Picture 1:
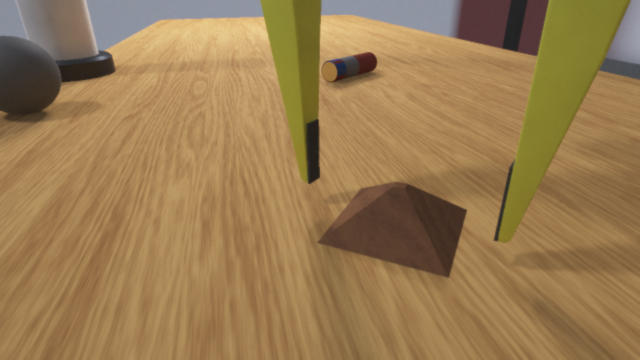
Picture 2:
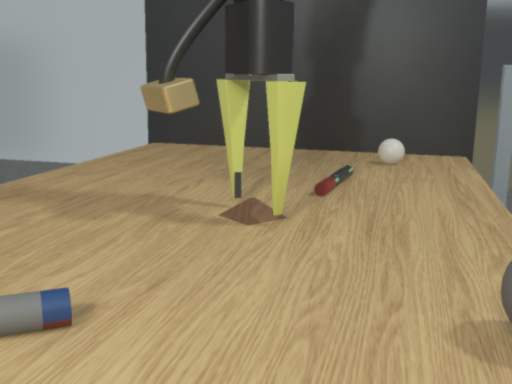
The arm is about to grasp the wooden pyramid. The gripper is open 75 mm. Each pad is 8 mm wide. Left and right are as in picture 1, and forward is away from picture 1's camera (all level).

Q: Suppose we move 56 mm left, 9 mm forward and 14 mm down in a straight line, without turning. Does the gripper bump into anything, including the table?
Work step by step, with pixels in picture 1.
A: Path of the gripper's tip: (394, 205) to (254, 223)
Height above the table: 11 mm to -3 mm
After 21 mm, a finger hits the wooden pyramid at (432, 245).
Answer: Yes.
